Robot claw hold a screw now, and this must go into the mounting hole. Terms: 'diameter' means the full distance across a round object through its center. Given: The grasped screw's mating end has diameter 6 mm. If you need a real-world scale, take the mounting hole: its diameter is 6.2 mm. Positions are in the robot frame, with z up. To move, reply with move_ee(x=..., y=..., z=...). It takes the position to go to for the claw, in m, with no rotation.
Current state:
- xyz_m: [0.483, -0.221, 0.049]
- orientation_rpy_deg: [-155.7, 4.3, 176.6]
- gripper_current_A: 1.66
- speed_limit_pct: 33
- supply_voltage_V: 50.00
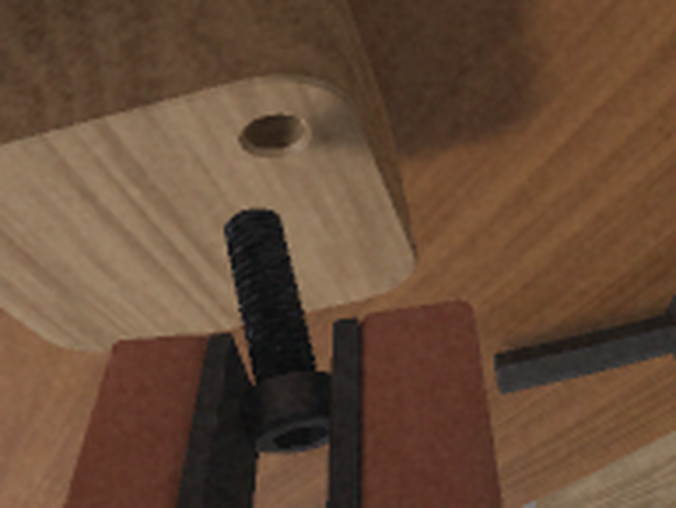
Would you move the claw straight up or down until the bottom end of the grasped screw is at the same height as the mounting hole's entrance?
move_ee(x=0.483, y=-0.221, z=0.040)

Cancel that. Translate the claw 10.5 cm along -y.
move_ee(x=0.483, y=-0.326, z=0.049)

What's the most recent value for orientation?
[-155.7, 4.3, 176.6]
